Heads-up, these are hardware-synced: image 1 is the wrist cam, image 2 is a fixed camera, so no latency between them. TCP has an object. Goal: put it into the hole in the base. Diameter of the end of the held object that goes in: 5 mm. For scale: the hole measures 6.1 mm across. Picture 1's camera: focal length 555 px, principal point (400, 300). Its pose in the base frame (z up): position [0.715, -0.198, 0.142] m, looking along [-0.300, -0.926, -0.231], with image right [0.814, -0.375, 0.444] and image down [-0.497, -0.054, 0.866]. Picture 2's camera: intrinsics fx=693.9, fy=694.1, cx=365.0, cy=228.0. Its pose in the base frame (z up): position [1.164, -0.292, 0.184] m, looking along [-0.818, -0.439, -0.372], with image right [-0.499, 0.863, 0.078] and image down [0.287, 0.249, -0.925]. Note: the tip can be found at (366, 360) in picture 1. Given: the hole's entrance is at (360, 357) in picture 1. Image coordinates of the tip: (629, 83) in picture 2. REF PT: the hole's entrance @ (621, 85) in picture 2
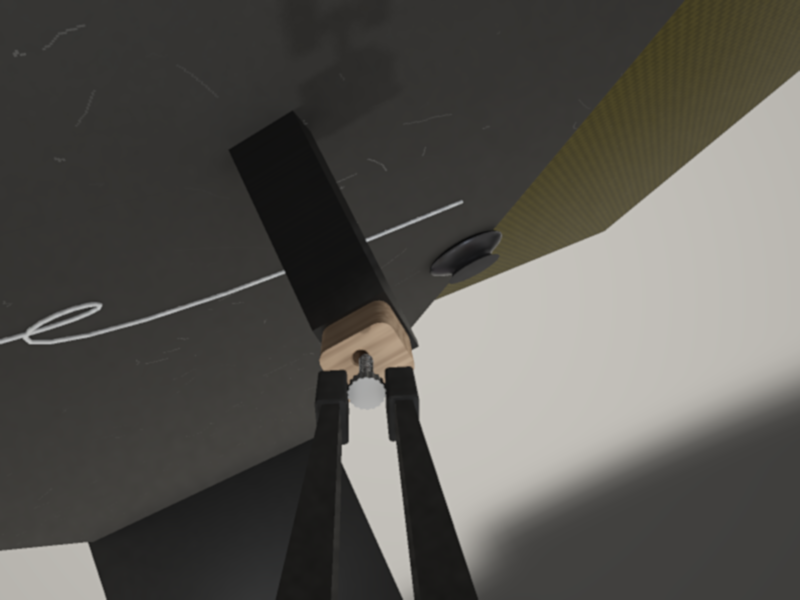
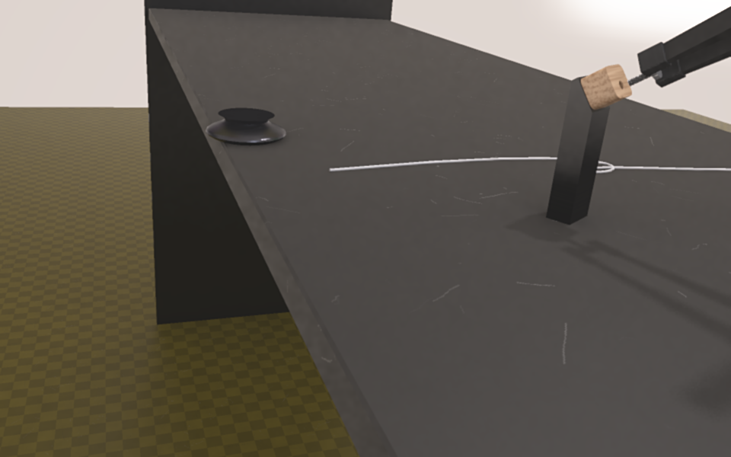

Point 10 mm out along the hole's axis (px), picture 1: (361, 371)
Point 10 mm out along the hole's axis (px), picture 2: (634, 79)
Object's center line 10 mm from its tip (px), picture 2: (642, 77)
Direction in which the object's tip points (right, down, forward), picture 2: [-0.67, 0.30, 0.68]
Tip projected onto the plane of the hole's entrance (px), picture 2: (620, 87)
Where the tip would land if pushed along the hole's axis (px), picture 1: (365, 351)
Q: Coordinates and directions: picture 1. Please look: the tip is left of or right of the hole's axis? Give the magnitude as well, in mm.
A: 1.9 mm right
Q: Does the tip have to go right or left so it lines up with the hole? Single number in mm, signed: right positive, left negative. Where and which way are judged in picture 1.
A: -1.9
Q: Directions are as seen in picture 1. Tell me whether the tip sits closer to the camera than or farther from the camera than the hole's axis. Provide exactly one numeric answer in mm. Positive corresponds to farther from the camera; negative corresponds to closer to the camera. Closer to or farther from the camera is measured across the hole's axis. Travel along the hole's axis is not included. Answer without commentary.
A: -2.5
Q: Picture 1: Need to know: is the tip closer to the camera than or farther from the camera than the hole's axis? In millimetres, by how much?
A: 2.5 mm closer
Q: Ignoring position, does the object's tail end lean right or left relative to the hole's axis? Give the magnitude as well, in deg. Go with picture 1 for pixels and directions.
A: 1° left
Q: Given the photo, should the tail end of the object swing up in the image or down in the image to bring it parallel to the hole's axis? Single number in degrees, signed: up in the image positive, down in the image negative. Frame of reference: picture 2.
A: 0
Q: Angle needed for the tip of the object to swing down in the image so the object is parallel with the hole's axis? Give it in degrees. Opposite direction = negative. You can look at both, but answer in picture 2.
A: 0
